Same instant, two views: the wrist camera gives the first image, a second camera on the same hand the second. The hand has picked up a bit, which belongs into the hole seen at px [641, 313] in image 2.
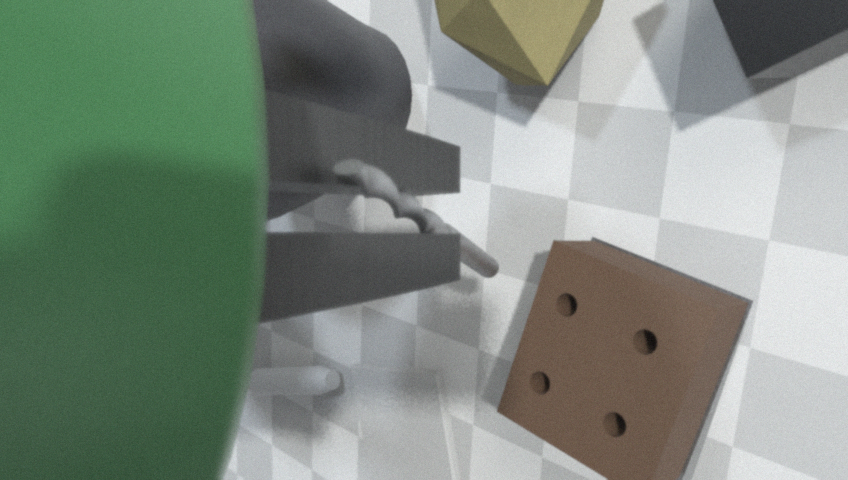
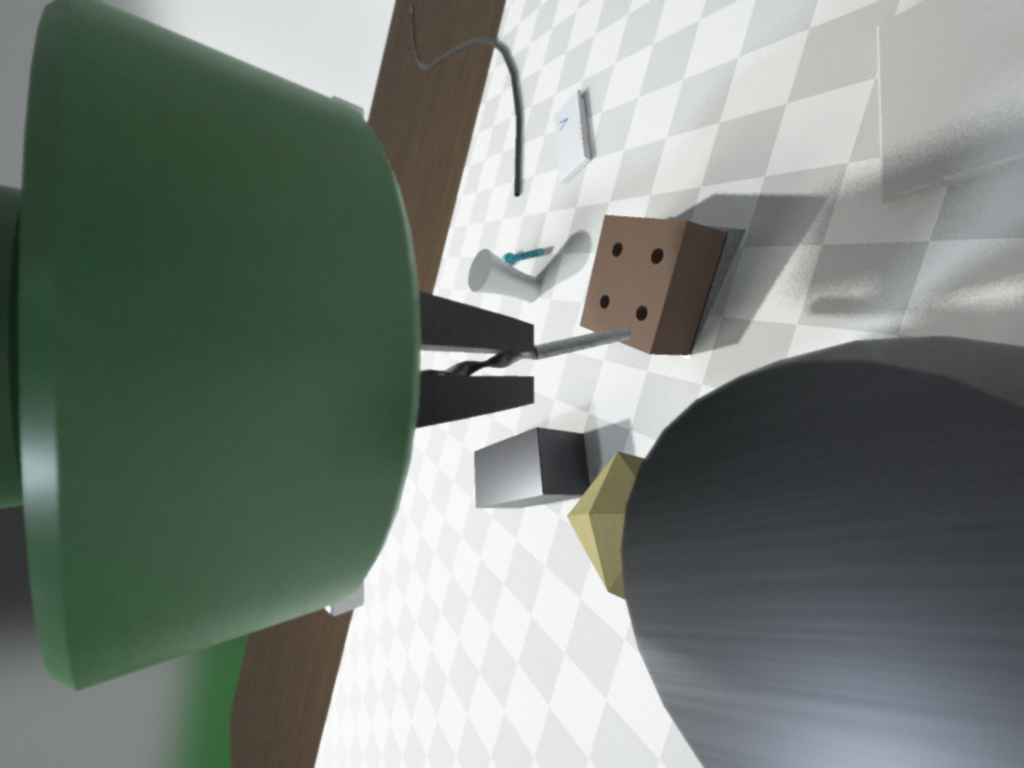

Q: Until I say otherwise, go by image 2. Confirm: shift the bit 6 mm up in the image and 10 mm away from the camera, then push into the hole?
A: Not yet. Tilt the bit's rear end 15.6° up in the image and 15.4° toward the camera, pivoting on its leading end. Then make that move, and push it straight in.
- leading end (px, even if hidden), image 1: (489, 268)
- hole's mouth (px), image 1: (566, 305)
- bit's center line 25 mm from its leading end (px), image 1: (449, 239)
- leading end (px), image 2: (627, 332)
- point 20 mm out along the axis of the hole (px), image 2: (594, 308)
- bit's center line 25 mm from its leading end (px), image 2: (546, 350)
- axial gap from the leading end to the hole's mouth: 16 mm
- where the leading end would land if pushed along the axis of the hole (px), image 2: (664, 335)
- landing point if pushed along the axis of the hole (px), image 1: (530, 266)
